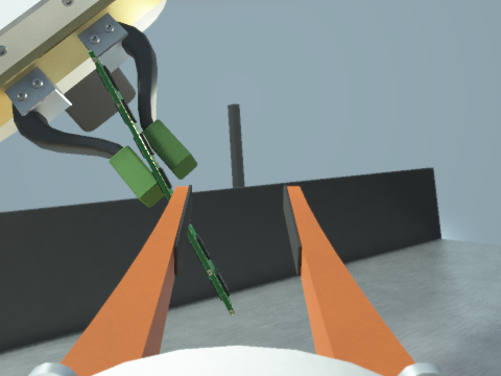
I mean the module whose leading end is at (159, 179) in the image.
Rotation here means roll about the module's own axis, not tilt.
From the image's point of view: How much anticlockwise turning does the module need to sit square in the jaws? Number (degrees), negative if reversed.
+12.2
